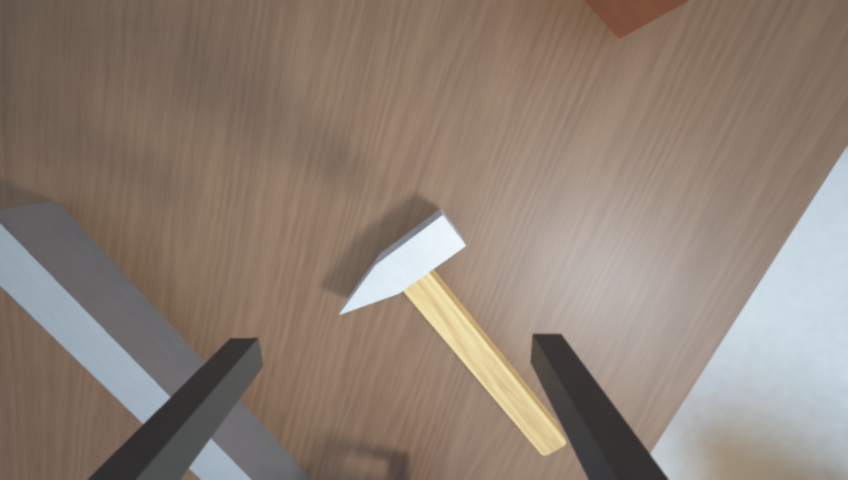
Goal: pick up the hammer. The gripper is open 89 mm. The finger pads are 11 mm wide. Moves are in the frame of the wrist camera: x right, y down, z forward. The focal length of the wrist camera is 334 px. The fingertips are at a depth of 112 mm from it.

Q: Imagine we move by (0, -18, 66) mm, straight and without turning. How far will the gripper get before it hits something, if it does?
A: All the way

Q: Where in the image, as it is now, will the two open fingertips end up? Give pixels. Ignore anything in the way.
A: (322, 274) and (490, 272)

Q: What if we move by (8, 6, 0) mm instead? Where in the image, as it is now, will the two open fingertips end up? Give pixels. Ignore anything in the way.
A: (288, 366) and (554, 363)

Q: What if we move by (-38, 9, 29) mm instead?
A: (205, 346) and (416, 343)

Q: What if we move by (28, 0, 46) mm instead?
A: (370, 317) and (559, 314)

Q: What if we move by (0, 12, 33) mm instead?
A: (300, 352) and (505, 349)

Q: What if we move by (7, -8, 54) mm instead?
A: (329, 297) and (508, 294)

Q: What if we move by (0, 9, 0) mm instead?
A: (263, 374) and (529, 370)

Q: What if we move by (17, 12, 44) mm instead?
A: (344, 344) and (535, 341)
